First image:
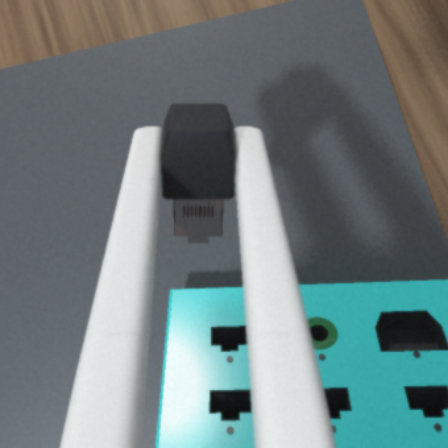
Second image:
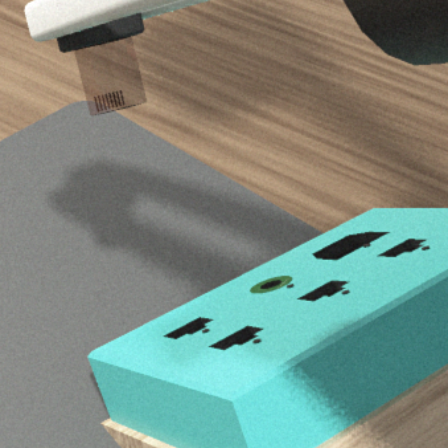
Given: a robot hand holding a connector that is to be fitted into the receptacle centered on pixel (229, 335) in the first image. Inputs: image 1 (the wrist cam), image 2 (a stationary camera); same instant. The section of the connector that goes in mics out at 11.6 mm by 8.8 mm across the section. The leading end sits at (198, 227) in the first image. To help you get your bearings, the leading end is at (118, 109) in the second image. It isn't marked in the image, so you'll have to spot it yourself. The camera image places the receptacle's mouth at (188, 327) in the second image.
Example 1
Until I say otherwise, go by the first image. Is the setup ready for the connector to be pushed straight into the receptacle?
No. Swing the connector's rear end 6 degrees left, pivoting on its leading end. Turn it 2 degrees clockwise, as seen from its rear end. Shift the connector 5.0 mm right and 9.8 mm away from the camera. Then slide it straight in.
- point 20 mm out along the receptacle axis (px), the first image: (225, 294)
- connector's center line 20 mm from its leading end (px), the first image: (198, 164)
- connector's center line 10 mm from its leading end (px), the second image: (108, 65)
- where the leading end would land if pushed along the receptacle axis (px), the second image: (197, 339)
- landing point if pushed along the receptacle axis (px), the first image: (217, 364)
